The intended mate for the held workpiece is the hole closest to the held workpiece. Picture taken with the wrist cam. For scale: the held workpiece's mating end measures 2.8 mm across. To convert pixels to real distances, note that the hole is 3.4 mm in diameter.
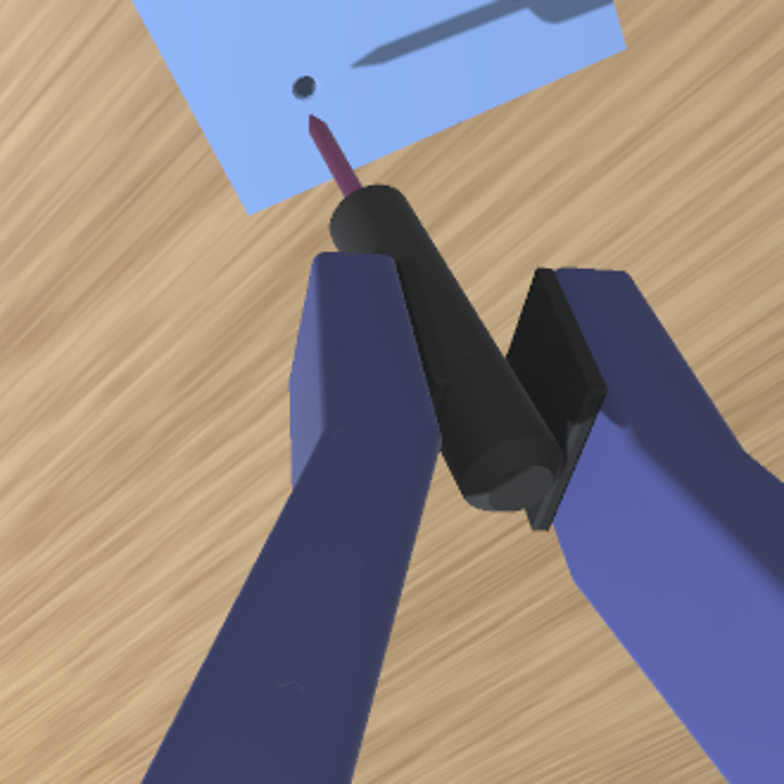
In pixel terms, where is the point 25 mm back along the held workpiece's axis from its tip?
[361, 206]
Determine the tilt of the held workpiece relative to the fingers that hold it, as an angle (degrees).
11°
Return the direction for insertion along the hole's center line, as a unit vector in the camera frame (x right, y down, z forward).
[0.03, -0.64, 0.77]
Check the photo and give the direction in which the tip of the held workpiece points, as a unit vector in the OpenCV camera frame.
[-0.16, -0.66, 0.73]
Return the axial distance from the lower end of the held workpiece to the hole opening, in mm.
8.3 mm
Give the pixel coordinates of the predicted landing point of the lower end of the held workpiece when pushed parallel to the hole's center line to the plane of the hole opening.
[305, 90]
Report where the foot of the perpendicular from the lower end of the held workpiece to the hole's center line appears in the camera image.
[311, 112]
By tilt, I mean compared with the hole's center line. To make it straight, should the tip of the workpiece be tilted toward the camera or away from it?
The tip should be tilted 5° away from the camera.
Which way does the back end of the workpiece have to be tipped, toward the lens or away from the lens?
Toward the lens
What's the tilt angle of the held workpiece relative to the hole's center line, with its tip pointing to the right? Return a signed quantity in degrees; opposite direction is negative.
-9
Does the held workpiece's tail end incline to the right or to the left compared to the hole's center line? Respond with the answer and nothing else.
right
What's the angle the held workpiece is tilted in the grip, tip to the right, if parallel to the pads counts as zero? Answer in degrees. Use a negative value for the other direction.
-11
